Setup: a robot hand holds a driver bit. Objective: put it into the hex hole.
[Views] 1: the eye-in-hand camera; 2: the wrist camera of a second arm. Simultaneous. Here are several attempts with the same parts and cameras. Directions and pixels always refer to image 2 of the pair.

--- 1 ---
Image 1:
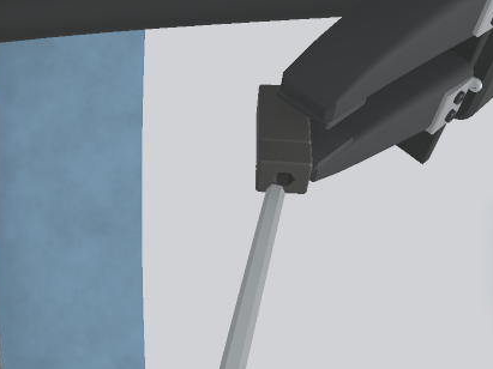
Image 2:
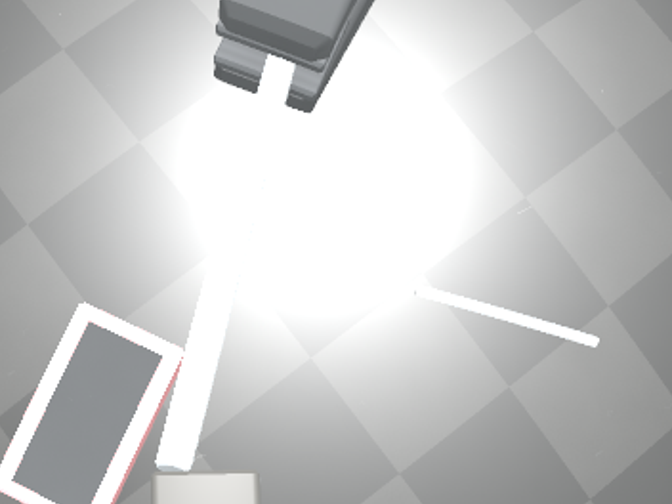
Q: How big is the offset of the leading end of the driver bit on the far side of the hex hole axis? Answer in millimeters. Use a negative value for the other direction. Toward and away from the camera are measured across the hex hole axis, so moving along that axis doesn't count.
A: 1.3
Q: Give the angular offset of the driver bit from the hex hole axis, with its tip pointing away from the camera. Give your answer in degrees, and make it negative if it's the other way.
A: -10.5
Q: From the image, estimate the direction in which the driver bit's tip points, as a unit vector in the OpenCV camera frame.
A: [-0.21, 0.93, -0.30]

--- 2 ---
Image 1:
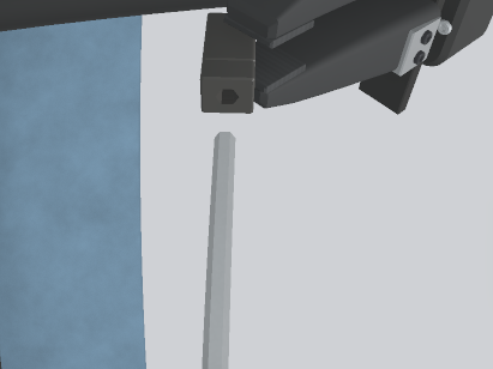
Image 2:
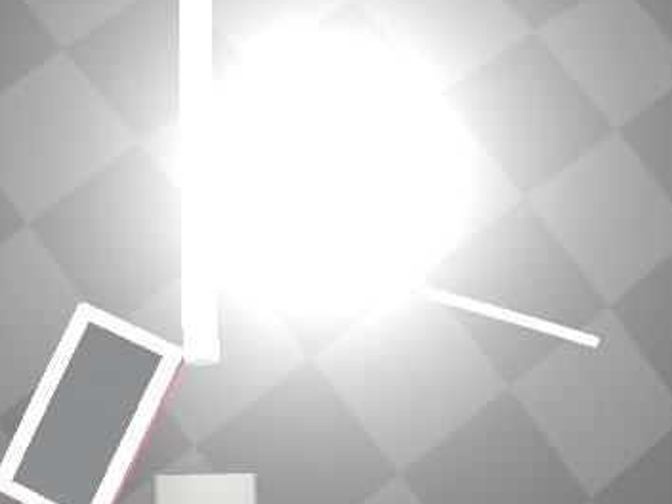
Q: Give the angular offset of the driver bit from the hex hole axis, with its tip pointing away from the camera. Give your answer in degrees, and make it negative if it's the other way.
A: 0.0
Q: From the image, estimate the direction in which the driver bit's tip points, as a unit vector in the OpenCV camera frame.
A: [0.03, 0.99, -0.11]

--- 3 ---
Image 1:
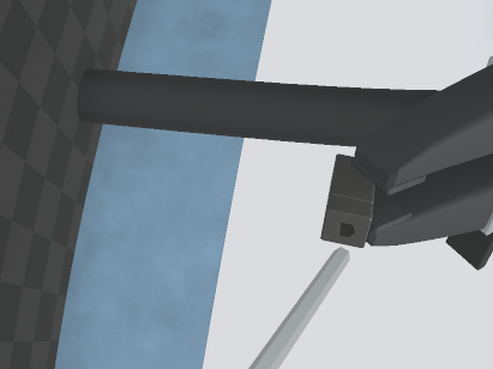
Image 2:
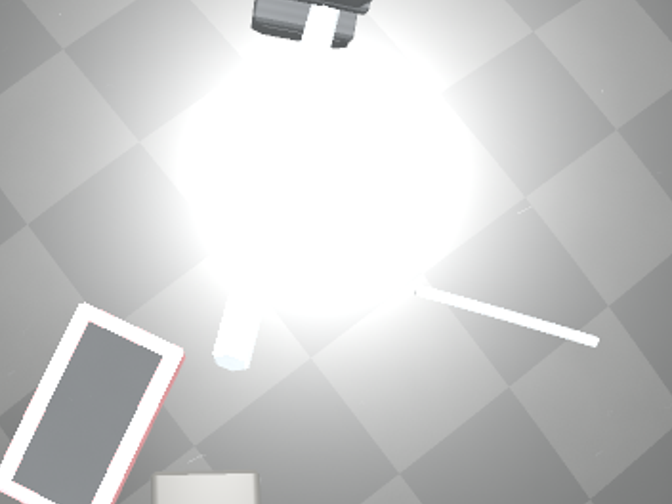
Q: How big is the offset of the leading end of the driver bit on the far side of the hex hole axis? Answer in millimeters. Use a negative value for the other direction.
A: 0.2
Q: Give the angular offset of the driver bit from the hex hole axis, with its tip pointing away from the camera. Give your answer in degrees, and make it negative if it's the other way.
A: -14.8
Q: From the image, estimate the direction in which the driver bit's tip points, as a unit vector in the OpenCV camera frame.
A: [-0.22, 0.91, -0.36]

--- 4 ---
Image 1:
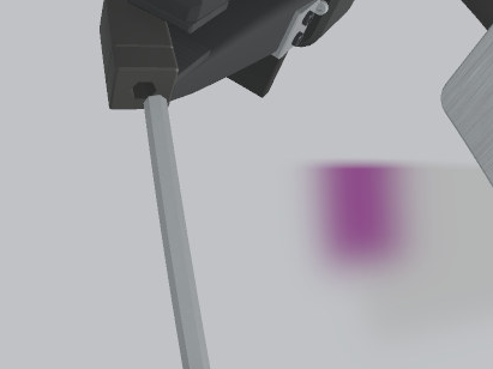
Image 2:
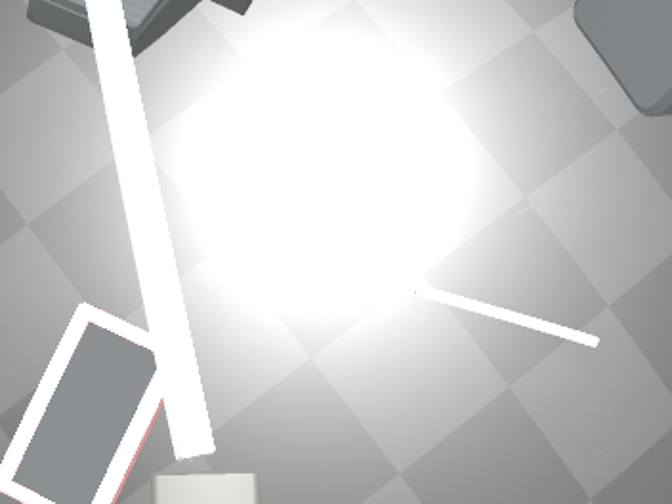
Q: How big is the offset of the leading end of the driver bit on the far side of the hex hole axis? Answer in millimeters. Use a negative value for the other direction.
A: -2.0
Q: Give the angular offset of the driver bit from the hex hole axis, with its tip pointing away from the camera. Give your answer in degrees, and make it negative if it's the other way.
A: 0.2
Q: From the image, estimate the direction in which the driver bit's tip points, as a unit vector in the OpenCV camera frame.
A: [0.21, 0.97, -0.09]

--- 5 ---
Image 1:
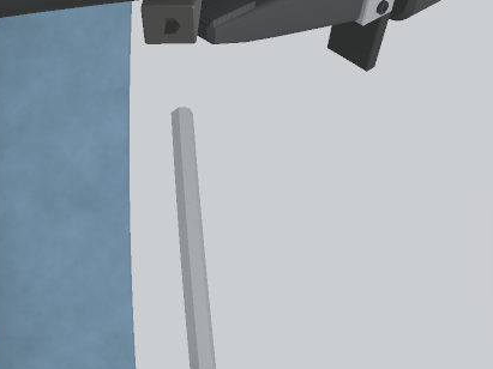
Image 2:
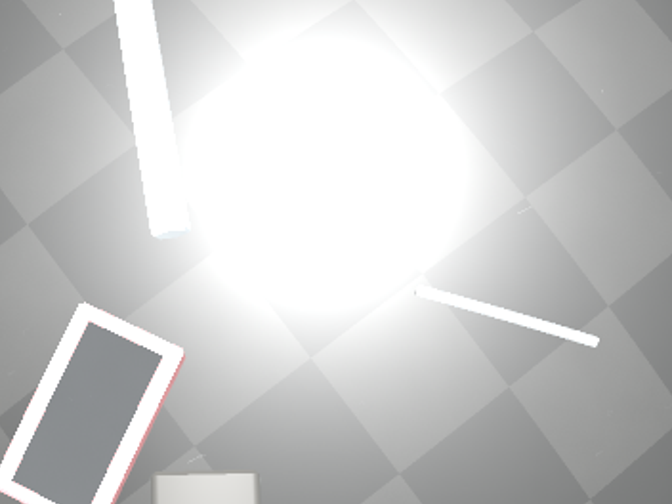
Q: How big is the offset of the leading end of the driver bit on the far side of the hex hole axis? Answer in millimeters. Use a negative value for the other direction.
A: -4.6
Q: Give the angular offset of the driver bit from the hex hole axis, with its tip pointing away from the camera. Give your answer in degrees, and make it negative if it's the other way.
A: 7.3
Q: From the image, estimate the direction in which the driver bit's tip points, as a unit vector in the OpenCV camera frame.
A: [0.17, 0.98, 0.03]
